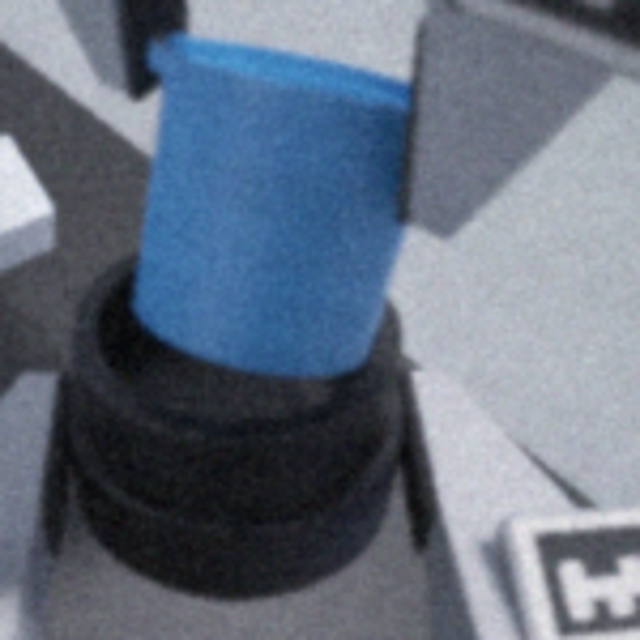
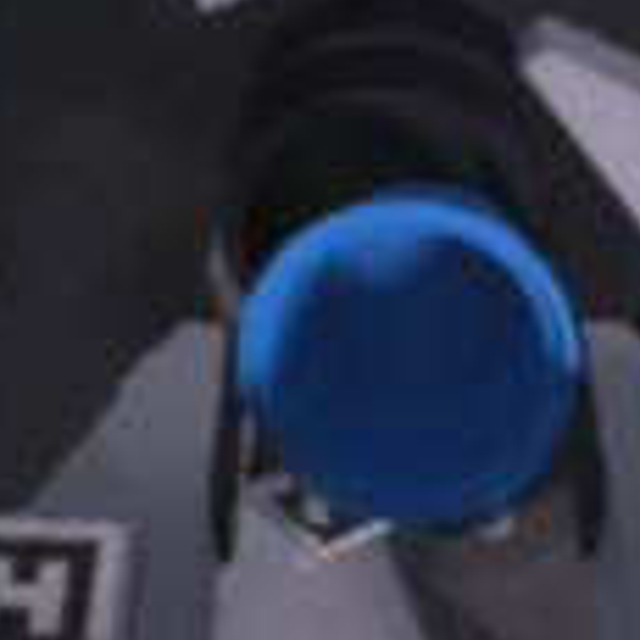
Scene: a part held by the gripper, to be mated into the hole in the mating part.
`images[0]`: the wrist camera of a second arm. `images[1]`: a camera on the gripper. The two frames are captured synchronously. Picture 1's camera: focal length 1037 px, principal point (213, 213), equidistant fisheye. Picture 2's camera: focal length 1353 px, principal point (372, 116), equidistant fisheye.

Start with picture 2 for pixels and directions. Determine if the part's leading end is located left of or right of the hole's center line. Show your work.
Leading end at (423, 294), hole at (383, 240)
Gap along the axis ≈ 4.4 mm
Pushed straight in, it lands at (424, 270)
Its miss has a component of 43.8 px right
Scale that way ≈ 9.45 px/mm
Offset = 43.8 / 9.45 = 4.6 mm
Answer: Right
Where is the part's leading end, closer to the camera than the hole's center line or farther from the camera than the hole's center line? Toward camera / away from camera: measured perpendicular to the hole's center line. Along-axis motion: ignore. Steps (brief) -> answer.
Picture 2: leading end at (423, 294), hole at (383, 240)
Picture 1: leading end at (252, 322), hole at (237, 321)
Let g be the gap along the axis, d the offset away from picture 2's camera, and s the offset to the right in picture 2
s ≈ 4.6 mm
In picture 2 it looks 5.1 mm out along the axis: 0.55 g + 0.83 d - 0.02 s = 5.1
In picture 1 it looks -0.1 mm out along the axis: 0.78 g - 0.49 d - 0.4 s = -0.1
Solving: g = 4.3 mm, d = 3.4 mm
Answer: Farther
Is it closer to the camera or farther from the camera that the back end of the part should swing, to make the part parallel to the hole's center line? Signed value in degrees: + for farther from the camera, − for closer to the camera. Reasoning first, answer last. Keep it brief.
Leading end at (423, 294)
20 mm back along its center line: (410, 350)
If it were straight, that would be at (414, 420)
The difference has a component of 59.9 px closer to the camera
At about 8.44 px/mm, that's 59.9 / 8.44 = 7.1 mm
Its back end leans asin(7.1 / 20) = 21° that way, so its leading end points farther from the camera
Answer: 21
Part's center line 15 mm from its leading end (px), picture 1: (284, 177)
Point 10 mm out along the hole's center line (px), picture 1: (238, 243)
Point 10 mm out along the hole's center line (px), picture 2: (377, 295)
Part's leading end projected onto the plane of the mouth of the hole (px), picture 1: (251, 355)
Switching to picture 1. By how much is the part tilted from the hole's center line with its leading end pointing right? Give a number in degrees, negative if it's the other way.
-11
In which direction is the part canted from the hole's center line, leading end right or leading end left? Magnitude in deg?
11° left
